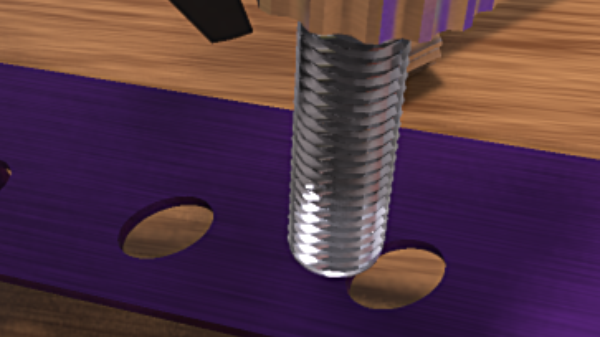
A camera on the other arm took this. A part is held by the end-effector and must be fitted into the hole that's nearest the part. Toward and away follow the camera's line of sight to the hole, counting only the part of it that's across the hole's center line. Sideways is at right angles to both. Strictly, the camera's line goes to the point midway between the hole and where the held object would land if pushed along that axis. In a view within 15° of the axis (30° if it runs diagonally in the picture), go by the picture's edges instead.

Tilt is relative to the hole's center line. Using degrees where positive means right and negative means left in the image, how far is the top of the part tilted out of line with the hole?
17°
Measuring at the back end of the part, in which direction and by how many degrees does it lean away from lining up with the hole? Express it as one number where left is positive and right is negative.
-17°
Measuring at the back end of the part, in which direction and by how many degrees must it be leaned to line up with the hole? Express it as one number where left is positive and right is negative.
+17°
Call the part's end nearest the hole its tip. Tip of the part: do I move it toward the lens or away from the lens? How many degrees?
Toward the lens, 13°
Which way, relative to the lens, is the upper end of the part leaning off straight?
Toward the lens
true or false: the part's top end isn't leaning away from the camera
true
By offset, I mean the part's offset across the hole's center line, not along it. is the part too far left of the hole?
yes
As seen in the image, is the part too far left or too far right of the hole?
Too far left
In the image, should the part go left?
No
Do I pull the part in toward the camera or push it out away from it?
Pull it in toward the camera, 6 mm.
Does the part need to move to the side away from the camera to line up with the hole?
No
